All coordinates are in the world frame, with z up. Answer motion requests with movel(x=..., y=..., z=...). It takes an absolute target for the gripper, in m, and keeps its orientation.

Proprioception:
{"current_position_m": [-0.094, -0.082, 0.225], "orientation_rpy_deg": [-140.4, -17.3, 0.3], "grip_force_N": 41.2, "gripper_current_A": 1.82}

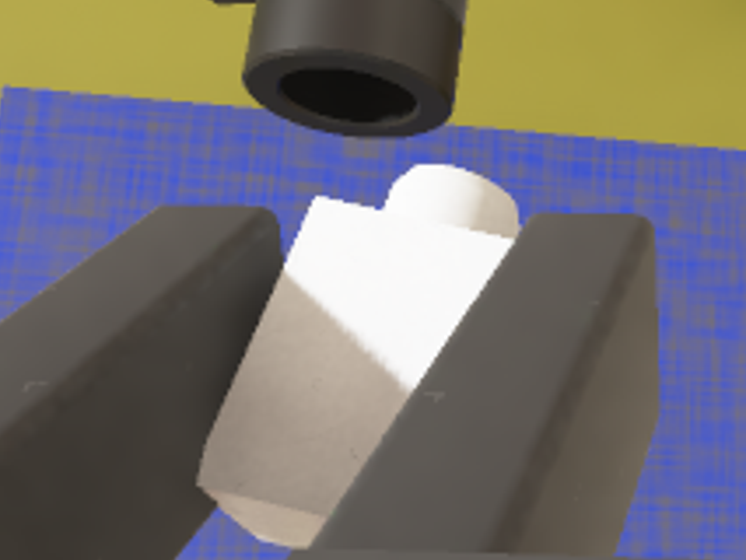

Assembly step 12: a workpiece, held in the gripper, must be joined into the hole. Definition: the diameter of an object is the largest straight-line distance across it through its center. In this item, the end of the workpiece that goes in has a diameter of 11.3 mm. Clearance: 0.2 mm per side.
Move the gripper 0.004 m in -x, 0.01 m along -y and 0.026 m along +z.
movel(x=-0.098, y=-0.092, z=0.251)
